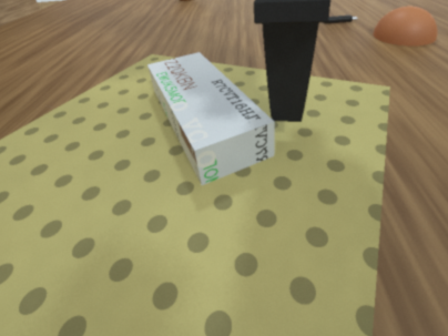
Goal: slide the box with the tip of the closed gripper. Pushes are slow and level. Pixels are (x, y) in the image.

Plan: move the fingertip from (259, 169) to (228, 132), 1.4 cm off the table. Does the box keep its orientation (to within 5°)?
Yes
